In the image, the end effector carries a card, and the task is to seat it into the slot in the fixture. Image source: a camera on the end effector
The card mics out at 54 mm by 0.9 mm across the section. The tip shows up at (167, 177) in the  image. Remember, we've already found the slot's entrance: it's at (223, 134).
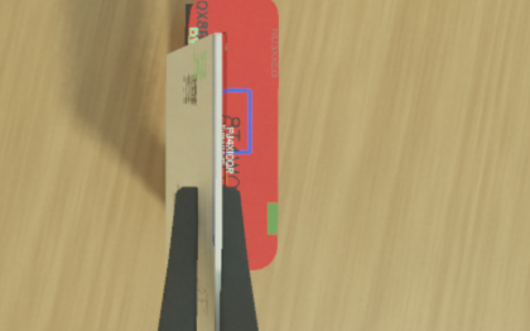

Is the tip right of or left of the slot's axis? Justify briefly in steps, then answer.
Tip at (167, 177), slot at (223, 134)
Gap along the axis ≈ 43.8 mm
Pushed straight in, it lands at (169, 164)
Its miss has a component of 53.8 px left
Scale that way ≈ 3.75 px/mm
Offset = 53.8 / 3.75 = 14.3 mm
Final answer: Left
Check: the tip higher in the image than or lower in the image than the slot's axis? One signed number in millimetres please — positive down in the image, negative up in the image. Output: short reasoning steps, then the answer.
Tip at (167, 177), slot at (223, 134)
Gap along the axis ≈ 43.8 mm
Pushed straight in, it lands at (169, 164)
Its miss has a component of 29.8 px down in the image
Scale that way ≈ 3.77 px/mm
Offset = 29.8 / 3.77 = 7.9 mm
Final answer: 7.9
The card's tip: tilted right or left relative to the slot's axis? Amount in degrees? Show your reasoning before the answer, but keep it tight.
Tip at (167, 177)
50 mm back along its center line: (190, 205)
If it were straight, that would be at (164, 201)
The difference has a component of 25.6 px right
At about 5.95 px/mm, that's 25.6 / 5.95 = 4.3 mm
Its tail end leans asin(4.3 / 50) = 5° that way, so its tip points left
Final answer: Left, 5°
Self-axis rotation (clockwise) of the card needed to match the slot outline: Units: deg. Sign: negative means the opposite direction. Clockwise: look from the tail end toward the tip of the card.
0
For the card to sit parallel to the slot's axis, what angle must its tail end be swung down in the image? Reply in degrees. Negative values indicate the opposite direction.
-1
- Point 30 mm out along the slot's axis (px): (229, 138)
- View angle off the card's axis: 7°
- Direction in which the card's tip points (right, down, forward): [-0.12, 0.03, 0.99]
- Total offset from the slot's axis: 16.4 mm
